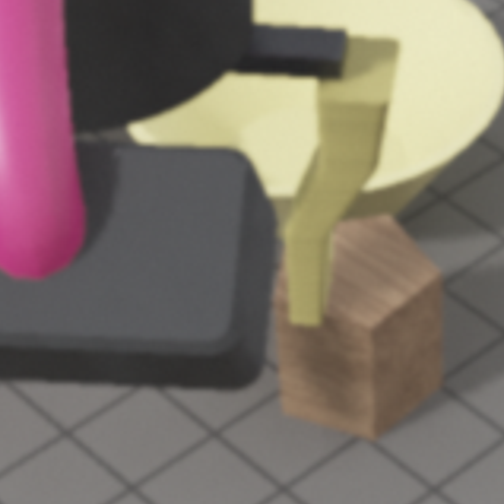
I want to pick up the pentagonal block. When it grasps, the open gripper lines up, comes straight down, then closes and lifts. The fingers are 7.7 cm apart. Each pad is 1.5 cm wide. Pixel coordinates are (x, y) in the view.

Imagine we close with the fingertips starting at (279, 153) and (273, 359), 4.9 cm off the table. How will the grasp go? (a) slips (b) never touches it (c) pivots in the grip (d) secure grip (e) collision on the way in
b
